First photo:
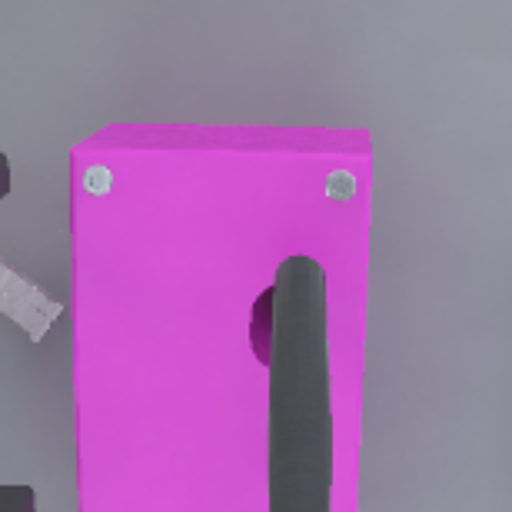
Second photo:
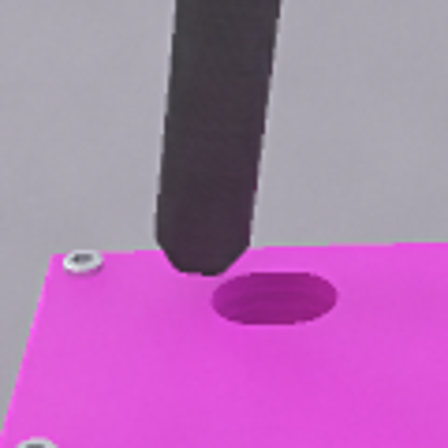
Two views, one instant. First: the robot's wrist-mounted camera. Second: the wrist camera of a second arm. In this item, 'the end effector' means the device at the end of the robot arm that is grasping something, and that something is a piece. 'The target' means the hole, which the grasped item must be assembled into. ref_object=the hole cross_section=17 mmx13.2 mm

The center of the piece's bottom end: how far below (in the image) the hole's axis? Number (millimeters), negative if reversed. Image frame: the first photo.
-10
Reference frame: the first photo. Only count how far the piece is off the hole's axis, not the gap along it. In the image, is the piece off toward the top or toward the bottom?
Top
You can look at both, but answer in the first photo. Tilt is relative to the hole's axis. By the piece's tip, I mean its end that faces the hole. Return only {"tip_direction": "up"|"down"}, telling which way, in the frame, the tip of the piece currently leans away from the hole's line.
{"tip_direction": "up"}
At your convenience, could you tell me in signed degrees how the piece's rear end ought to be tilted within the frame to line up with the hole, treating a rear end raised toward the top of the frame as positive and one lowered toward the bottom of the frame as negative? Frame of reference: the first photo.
+10°
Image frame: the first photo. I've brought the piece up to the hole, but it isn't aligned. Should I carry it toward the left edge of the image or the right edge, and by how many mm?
The left edge, 3 mm
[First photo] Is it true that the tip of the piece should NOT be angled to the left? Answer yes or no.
yes
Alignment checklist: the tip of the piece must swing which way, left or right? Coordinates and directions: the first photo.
right
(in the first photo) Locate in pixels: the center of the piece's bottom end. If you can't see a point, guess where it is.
(299, 280)
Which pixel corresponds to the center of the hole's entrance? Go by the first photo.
(286, 328)
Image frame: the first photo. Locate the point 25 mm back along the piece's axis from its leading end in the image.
(299, 338)
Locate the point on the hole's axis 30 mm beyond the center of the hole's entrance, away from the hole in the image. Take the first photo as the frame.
(277, 374)
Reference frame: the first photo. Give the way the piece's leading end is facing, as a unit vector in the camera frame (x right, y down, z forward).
[0.00, -0.55, 0.84]
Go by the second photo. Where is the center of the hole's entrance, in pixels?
(274, 297)
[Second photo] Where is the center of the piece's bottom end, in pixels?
(199, 265)
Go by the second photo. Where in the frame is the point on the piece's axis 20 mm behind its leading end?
(214, 129)
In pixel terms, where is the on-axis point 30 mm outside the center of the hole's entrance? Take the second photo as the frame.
(263, 92)
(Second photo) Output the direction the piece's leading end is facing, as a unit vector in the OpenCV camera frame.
[-0.12, 0.86, 0.50]
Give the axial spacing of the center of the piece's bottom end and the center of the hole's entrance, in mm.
4
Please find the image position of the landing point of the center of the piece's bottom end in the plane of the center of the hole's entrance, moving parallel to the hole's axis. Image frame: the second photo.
(201, 290)
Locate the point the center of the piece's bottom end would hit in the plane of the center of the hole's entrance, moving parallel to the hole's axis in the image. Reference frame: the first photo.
(300, 275)
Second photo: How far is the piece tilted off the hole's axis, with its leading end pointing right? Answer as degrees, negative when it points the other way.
-10
